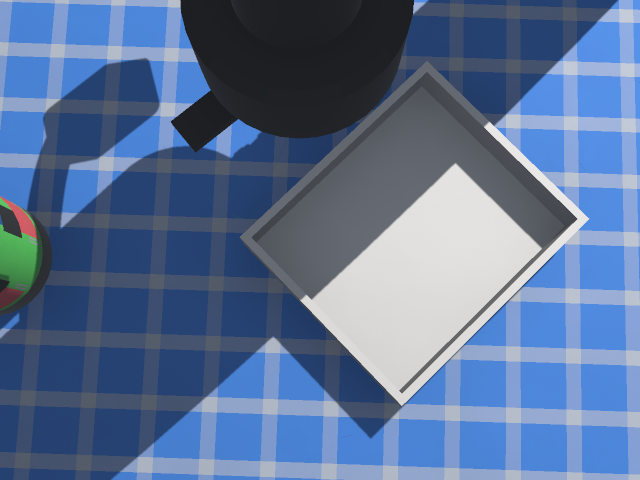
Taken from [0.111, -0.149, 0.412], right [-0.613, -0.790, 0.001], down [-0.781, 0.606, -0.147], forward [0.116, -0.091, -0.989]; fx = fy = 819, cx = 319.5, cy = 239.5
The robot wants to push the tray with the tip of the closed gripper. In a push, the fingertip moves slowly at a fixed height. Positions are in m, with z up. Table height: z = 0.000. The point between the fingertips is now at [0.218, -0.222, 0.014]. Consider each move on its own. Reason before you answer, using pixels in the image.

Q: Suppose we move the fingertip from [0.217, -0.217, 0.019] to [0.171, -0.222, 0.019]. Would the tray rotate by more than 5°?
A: Center of mass: [410, 233]
Path: [295, 107] to [360, 173]
Looking along the push, its line passes 0.001 m left of the center of mass.
That leaves almost no lever to turn it.
Answer: No

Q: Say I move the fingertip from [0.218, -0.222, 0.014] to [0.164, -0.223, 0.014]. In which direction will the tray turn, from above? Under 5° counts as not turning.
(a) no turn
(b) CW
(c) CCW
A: Center of mass: [410, 233]
Path: [303, 104] to [372, 184]
The line of the push goes through the center of mass.
That leaves almost no lever to turn it.
Answer: a

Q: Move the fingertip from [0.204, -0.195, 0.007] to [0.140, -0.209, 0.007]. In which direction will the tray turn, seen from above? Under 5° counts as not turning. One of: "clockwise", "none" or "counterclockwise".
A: Center of mass: [410, 233]
Path: [279, 160] to [378, 240]
Looking along the push, its line passes 0.013 m right of the center of mass.
Pushing on the right turns it counterclockwise.
Answer: counterclockwise

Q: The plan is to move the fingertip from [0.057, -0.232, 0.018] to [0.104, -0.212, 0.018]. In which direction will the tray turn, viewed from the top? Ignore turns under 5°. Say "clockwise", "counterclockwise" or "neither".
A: Center of mass: [410, 233]
Path: [525, 345] to [430, 293]
Looking along the push, its line passes 0.023 m left of the center of mass.
Pushing on the left turns it clockwise.
Answer: clockwise
